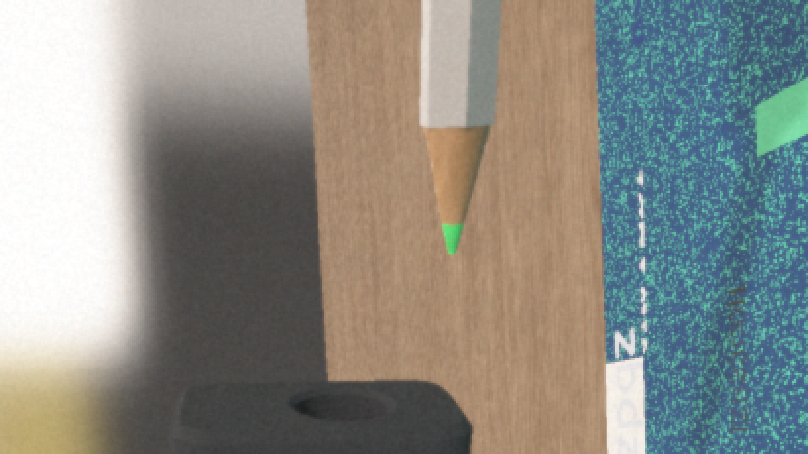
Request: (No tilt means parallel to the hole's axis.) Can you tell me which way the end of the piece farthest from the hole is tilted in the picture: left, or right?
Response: Left

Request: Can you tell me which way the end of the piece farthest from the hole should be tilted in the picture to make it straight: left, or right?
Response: Right

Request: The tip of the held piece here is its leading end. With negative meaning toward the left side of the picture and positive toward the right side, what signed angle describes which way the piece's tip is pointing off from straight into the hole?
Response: +2°

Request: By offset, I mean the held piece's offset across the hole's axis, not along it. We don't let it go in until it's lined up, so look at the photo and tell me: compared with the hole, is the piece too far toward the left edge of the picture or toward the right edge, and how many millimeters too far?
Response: Toward the right edge, 14 mm

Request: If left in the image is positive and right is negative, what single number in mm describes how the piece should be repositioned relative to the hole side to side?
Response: +14 mm
